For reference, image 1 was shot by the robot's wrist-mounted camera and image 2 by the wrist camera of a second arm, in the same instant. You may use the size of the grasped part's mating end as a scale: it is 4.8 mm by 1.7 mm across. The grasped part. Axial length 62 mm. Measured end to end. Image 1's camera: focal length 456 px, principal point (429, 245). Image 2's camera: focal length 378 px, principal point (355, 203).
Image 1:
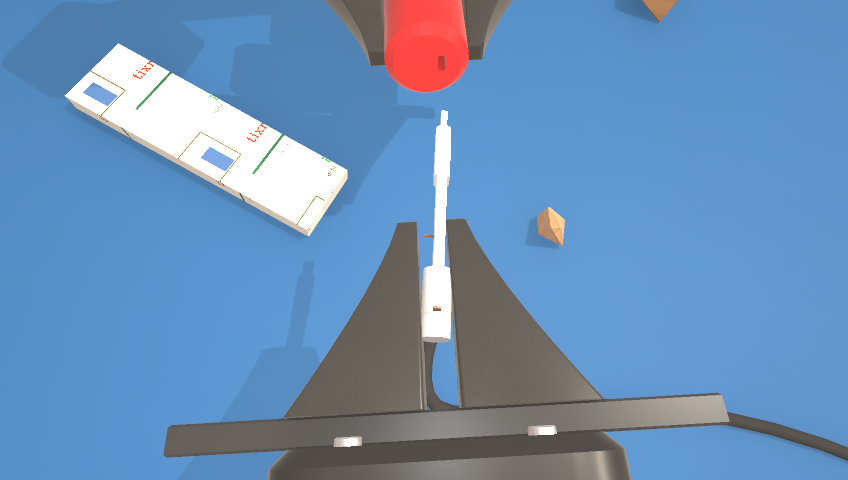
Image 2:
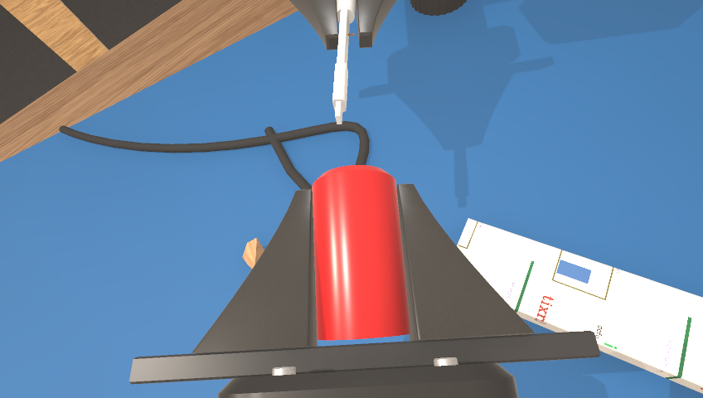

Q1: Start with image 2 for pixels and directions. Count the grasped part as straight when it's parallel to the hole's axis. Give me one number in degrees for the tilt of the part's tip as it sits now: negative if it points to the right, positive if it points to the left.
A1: +6°
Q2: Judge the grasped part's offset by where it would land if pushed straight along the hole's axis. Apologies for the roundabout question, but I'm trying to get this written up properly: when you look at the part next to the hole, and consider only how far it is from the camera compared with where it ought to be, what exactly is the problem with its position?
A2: It's too far from the camera
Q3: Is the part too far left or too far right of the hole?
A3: right
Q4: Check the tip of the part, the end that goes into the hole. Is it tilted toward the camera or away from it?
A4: Toward the camera
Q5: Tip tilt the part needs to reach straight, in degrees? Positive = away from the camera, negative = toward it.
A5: +6°
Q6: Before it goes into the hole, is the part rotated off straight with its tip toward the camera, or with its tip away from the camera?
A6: It's rotated with its tip toward the camera.
